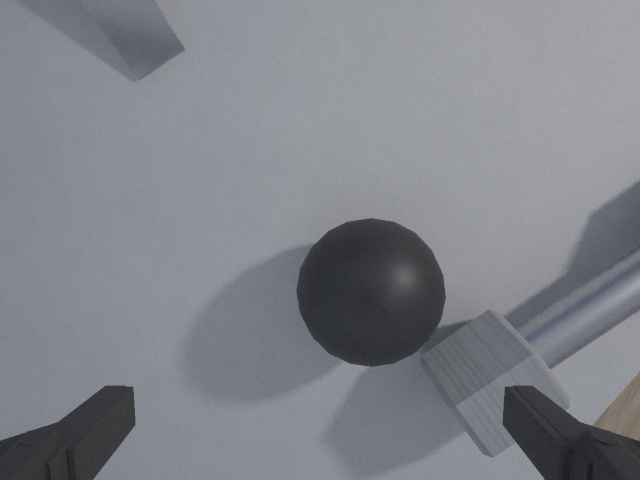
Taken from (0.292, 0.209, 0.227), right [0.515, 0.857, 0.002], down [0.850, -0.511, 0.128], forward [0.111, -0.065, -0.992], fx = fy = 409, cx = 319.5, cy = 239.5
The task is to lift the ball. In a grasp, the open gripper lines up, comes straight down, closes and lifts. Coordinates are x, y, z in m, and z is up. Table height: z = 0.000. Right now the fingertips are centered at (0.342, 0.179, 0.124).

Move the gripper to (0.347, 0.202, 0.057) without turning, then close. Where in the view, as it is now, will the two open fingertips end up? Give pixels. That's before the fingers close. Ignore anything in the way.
(256, 306) and (486, 306)

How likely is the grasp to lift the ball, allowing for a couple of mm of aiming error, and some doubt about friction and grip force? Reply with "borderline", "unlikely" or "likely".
unlikely

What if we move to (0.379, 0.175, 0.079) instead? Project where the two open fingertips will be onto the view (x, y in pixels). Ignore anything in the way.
(231, 427) and (486, 427)

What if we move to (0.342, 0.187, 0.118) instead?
(167, 380) and (517, 380)
